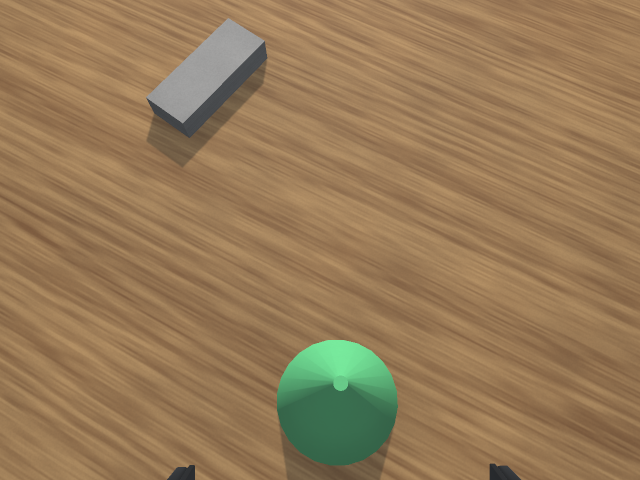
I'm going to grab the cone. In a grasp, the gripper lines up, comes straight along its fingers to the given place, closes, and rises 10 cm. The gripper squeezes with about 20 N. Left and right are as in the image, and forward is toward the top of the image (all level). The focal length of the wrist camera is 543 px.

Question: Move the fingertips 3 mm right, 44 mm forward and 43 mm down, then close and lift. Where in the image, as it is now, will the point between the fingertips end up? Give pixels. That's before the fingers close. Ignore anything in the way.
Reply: (344, 334)

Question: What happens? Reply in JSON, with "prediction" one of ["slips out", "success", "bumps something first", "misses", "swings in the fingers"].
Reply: {"prediction": "misses"}

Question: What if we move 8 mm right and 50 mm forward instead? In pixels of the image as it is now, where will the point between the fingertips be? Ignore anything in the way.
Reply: (367, 284)

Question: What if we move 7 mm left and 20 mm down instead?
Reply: (316, 475)

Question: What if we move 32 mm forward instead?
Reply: (340, 348)
